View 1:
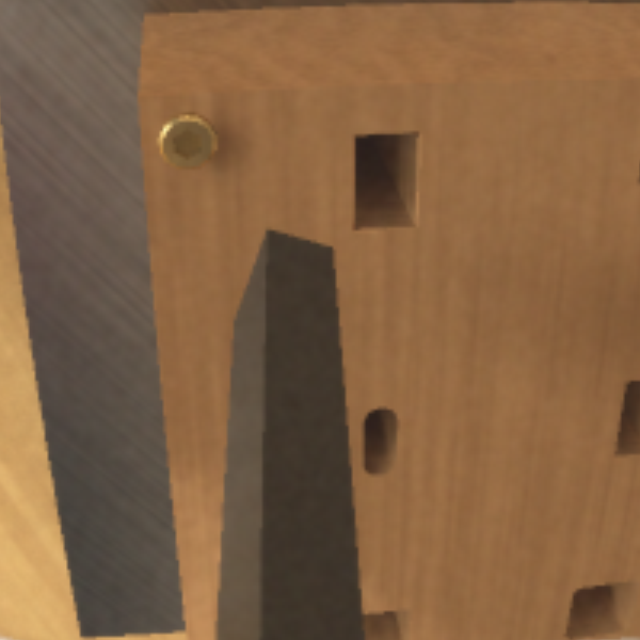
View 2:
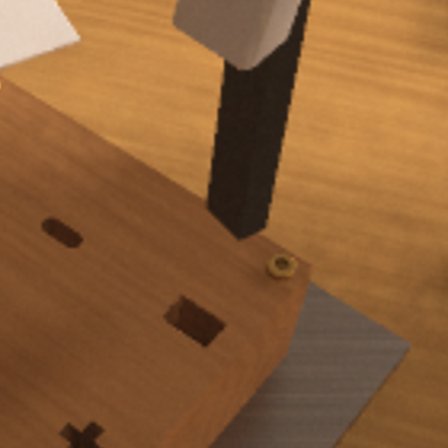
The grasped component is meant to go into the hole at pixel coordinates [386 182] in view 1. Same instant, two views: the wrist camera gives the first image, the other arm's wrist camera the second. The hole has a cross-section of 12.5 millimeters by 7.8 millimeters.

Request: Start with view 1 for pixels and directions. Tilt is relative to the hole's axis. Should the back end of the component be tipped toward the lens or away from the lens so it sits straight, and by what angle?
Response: Toward the lens, 2°
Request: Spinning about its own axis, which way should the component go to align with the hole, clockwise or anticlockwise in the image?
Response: It should go anticlockwise.
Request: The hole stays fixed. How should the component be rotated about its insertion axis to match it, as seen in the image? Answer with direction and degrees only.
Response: counterclockwise 19 degrees
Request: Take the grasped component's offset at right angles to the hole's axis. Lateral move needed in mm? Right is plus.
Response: 15.0 mm
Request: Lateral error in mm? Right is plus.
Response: -15.0 mm
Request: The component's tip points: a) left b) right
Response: b
